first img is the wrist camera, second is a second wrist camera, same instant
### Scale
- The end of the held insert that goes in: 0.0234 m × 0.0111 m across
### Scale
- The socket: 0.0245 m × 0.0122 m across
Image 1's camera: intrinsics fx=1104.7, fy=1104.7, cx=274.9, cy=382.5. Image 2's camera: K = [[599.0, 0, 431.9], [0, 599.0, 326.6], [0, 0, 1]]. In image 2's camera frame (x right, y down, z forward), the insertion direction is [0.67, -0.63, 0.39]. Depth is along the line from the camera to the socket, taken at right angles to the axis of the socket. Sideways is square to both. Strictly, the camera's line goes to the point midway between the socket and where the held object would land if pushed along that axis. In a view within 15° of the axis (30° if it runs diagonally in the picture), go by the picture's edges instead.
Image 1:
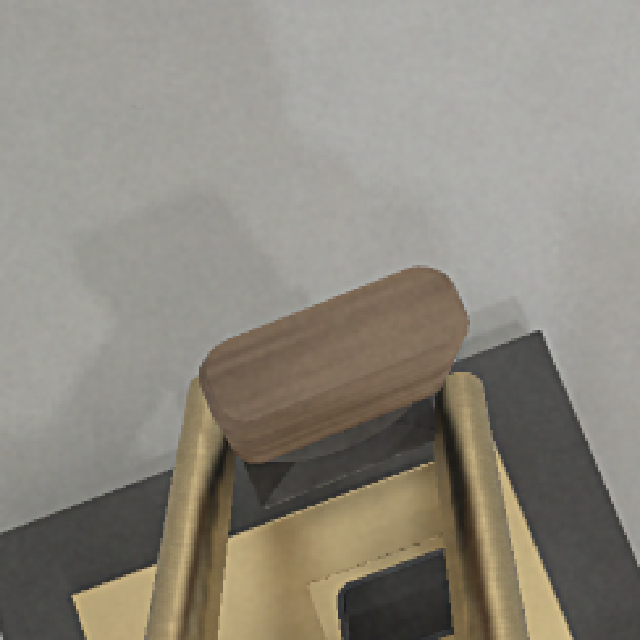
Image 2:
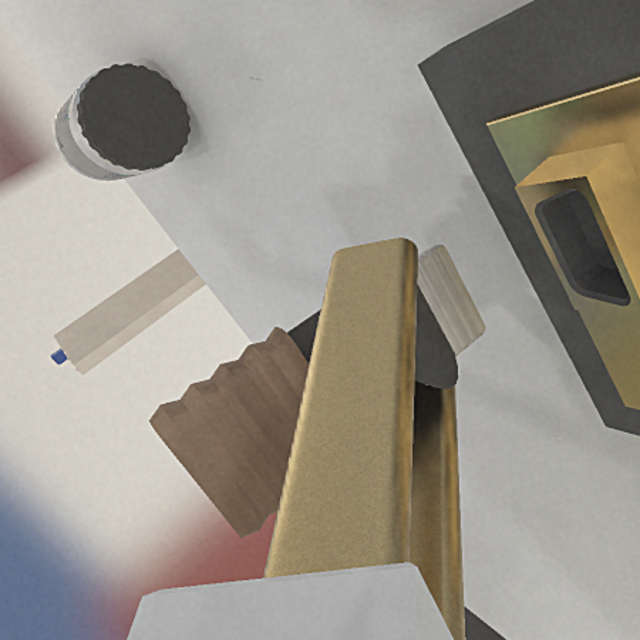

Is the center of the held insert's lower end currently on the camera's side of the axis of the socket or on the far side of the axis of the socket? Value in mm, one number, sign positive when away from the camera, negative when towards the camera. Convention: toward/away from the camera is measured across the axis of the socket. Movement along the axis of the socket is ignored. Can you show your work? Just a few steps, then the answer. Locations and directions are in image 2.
Tip at (453, 287), socket at (580, 250)
Gap along the axis ≈ 11.1 mm
Pushed straight in, it lands at (484, 258)
Its miss has a component of 73.5 px away from the camera
Scale that way ≈ 2.7 px/mm
Offset = 73.5 / 2.7 = 27.2 mm
=> 27.2
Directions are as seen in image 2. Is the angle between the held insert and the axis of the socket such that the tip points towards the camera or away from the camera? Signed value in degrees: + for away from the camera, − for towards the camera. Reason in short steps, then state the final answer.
Tip at (453, 287)
50 mm back along its center line: (269, 425)
If it were straight, that would be at (284, 443)
The difference has a component of 0.2 px away from the camera
At about 0.66 px/mm, that's 0.2 / 0.66 = 0.3 mm
Its back end leans asin(0.3 / 50) = 0° that way
=> 0
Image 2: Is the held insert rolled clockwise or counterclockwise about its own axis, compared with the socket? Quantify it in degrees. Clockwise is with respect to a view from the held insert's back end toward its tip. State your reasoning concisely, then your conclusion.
Across its tip, its midline runs from (431, 245) to (473, 327)
Matched to the socket, that would run from (432, 245) to (472, 326)
So it's rolled about 2° counterclockwise
=> counterclockwise, 2°
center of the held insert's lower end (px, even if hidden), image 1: (334, 438)
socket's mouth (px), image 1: (408, 605)
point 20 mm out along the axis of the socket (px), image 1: (409, 613)
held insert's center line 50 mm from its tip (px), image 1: (333, 374)
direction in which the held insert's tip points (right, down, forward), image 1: [0.05, 0.21, 0.98]
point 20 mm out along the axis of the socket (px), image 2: (516, 315)
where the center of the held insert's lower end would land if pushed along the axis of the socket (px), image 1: (337, 444)
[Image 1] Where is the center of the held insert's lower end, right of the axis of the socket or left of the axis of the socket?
left
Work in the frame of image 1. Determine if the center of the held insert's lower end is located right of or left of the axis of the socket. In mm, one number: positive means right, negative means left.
-11.8
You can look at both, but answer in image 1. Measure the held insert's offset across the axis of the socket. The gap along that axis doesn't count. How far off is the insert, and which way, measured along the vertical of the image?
27.7 mm toward the top
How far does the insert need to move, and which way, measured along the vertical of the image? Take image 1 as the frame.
27.7 mm toward the bottom
